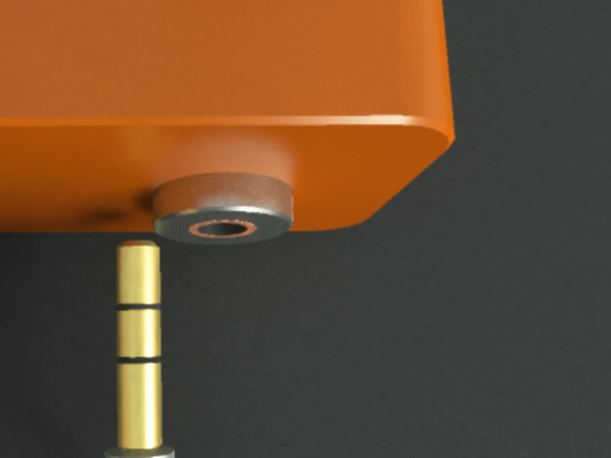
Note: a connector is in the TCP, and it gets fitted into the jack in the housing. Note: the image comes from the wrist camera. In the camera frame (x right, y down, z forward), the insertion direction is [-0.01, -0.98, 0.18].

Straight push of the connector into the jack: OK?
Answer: Not yet. Tilt the connector's rear end 6.3° nearer to the camera, pivoting on its tip. Shift the connector 12.1 mm to the right and 4.6 mm nearer to the camera. Then push it straight in.
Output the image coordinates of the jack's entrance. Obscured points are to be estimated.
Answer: (222, 229)
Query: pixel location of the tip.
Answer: (137, 242)
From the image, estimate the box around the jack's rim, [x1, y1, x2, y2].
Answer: [197, 222, 247, 235]
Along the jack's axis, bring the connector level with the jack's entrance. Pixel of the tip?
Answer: (137, 237)
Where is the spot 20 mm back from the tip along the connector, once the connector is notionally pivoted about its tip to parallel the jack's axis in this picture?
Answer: (136, 380)
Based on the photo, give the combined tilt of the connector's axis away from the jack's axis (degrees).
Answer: 6.3
